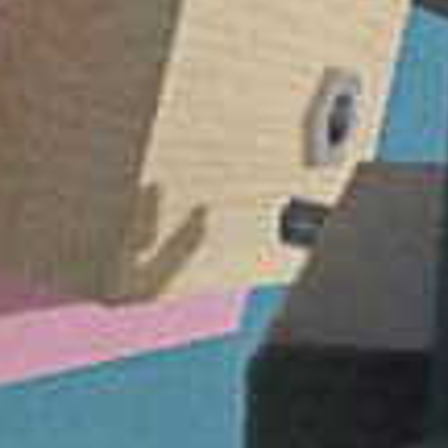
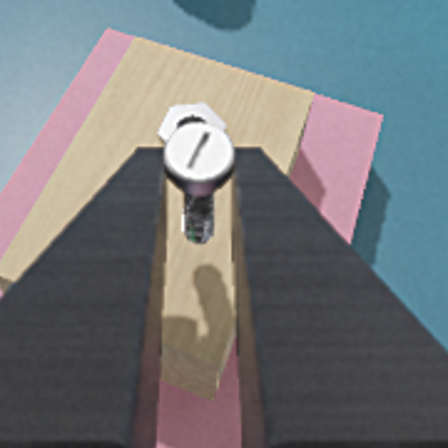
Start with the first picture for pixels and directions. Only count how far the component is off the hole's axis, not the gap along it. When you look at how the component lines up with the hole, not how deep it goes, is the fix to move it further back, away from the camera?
Yes
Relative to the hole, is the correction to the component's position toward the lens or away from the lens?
Away from the lens
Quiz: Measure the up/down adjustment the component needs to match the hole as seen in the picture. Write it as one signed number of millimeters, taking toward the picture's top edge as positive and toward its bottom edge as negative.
+13 mm
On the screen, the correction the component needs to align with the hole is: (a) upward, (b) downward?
(a) upward
